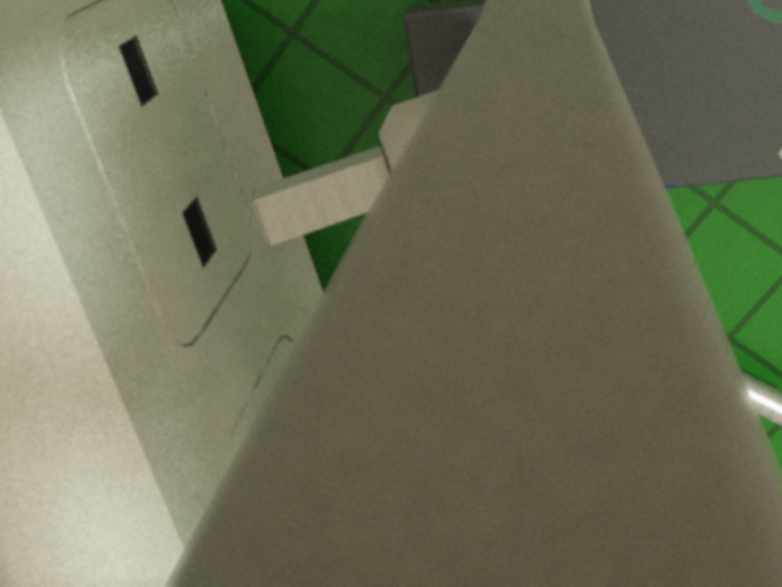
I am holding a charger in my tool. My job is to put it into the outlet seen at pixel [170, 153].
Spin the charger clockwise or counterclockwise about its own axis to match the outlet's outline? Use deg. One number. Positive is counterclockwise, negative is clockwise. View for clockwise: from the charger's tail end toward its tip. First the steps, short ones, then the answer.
Across its tip, its midline runs from (250, 195) to (322, 387)
Matched to the outlet, that would run from (250, 193) to (323, 390)
So it's rolled about 3° counterclockwise
Final answer: -3

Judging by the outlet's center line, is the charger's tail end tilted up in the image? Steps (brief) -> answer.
Tip at (287, 295)
10 mm back along its center line: (364, 267)
If it were straight, that would be at (363, 277)
The difference has a component of 8.2 px up in the image
At about 7.98 px/mm, that's 8.2 / 7.98 = 1.0 mm
Its tail end leans asin(1.0 / 10) = 6° that way, so its tip points down in the image
Final answer: Yes

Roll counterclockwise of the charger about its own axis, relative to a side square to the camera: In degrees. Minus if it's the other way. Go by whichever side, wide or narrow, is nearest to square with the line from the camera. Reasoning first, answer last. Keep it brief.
Across its tip, its midline runs from (250, 195) to (322, 387)
Square to the camera, that would run from (253, 188) to (322, 404)
So it's rolled about 25° counterclockwise
Final answer: 25

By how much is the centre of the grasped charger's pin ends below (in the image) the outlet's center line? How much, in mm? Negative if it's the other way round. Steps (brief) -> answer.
Tip at (287, 295), outlet at (170, 153)
Gap along the axis ≈ 9.5 mm
Pushed straight in, it lands at (216, 311)
Its miss has a component of 164.8 px down in the image
Scale that way ≈ 7.99 px/mm
Offset = 164.8 / 7.99 = 20.6 mm
Final answer: 20.6

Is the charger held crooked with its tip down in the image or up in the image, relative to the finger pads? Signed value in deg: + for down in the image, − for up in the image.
14

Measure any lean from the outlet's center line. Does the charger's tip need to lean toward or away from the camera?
It needs to lean away from the camera.

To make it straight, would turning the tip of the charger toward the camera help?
No

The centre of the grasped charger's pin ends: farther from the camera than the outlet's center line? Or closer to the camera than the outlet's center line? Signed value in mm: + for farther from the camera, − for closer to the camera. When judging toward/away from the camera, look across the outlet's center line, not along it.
3.5

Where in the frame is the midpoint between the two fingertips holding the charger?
(536, 194)

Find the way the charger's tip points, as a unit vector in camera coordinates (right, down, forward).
[-0.93, 0.31, -0.19]

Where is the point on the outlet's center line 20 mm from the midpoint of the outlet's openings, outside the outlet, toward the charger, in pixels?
(322, 115)

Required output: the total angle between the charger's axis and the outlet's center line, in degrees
17 deg
